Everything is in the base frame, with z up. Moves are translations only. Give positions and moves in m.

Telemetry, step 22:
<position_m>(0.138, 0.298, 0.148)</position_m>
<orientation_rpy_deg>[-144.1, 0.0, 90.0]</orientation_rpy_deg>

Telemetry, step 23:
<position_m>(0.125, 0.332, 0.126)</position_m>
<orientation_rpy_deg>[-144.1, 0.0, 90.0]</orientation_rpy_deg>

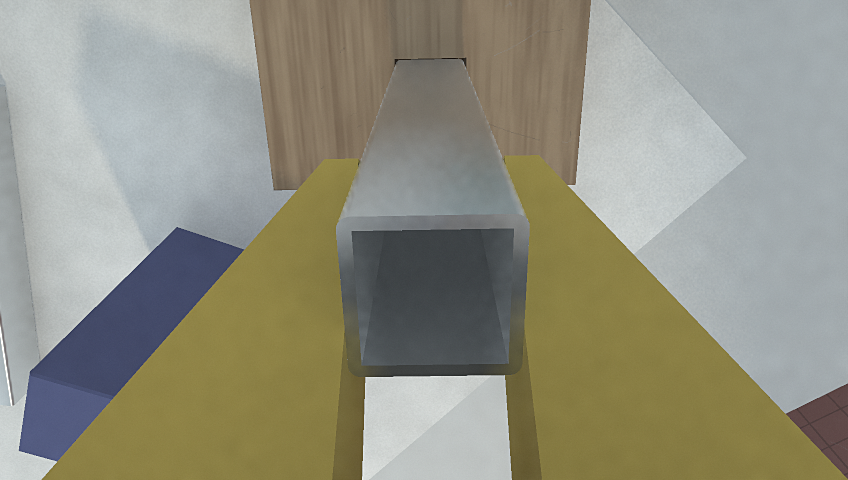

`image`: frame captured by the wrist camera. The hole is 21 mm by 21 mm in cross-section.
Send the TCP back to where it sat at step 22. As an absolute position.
(0.138, 0.298, 0.148)

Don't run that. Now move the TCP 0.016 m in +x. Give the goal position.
(0.141, 0.332, 0.126)
